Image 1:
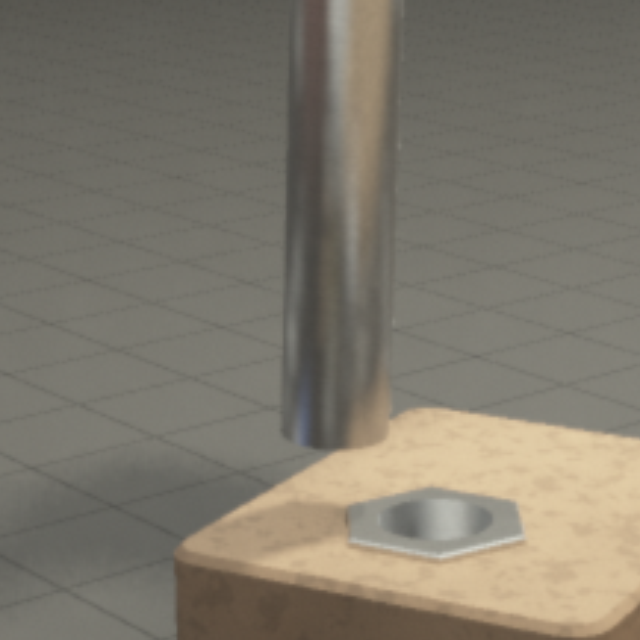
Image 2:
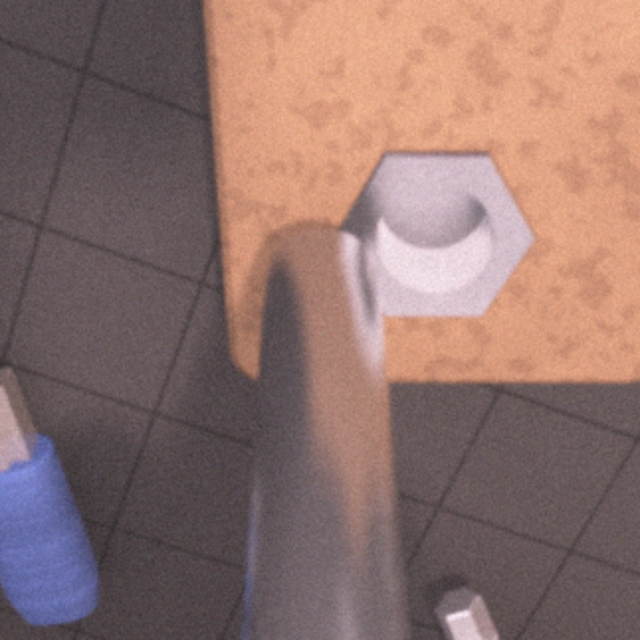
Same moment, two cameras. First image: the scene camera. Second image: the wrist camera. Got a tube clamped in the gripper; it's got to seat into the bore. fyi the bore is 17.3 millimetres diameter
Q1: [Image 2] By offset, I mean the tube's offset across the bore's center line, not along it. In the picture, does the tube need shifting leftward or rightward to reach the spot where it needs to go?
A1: It needs shifting rightward.
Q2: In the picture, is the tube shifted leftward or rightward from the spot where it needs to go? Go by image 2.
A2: It's shifted leftward.
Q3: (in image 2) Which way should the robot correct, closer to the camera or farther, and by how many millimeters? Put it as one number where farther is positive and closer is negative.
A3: -1.3 mm
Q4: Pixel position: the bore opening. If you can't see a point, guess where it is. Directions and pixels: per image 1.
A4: (435, 519)
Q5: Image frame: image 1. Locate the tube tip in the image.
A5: (335, 431)
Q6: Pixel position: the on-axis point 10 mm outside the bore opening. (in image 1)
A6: (435, 455)
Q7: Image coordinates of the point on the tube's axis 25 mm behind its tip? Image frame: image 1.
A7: (339, 271)
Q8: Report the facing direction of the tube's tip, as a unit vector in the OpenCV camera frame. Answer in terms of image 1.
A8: [-0.04, 0.97, 0.26]
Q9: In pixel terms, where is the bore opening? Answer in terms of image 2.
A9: (435, 239)
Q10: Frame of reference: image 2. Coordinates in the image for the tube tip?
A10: (321, 280)
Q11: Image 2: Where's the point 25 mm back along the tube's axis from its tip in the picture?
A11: (322, 370)
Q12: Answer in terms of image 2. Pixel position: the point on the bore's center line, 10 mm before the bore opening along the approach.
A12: (437, 269)
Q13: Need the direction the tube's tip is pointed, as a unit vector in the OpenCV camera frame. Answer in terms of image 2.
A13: [-0.05, -0.58, 0.81]
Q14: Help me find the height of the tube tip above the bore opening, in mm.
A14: 11.5
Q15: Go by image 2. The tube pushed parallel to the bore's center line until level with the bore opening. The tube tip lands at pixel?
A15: (324, 245)
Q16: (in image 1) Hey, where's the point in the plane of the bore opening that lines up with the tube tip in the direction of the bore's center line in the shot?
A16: (336, 504)
